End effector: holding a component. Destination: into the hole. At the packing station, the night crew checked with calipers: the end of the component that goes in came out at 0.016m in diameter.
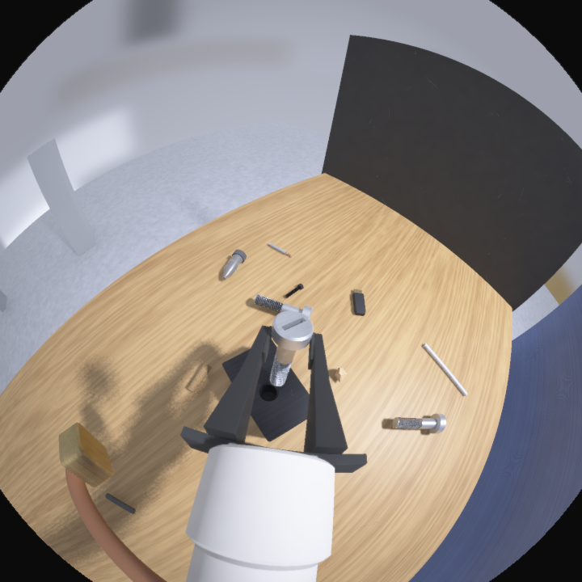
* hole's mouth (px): (268, 391)
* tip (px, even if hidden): (277, 380)
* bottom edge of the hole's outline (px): (268, 399)
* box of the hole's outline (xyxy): [261, 384, 276, 399]
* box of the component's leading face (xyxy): [270, 374, 284, 386]
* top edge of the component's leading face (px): (277, 374)
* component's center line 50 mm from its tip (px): (286, 350)
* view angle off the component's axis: 31°
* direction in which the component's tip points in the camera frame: [-0.19, 0.79, 0.58]
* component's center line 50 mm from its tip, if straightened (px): (280, 367)
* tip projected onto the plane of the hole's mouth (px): (276, 382)

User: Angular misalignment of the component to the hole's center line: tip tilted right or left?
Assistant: left

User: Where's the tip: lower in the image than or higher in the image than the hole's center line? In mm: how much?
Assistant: higher, 10.5 mm

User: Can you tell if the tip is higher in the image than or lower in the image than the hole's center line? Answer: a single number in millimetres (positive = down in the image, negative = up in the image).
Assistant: -10.5

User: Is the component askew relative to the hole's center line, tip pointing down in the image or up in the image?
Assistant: down

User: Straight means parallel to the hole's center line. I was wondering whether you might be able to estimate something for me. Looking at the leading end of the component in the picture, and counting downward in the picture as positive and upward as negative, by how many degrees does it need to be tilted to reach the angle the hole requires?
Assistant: -18°

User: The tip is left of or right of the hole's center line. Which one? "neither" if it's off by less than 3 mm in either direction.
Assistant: right

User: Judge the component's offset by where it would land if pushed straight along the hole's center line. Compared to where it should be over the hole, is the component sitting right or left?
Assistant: right
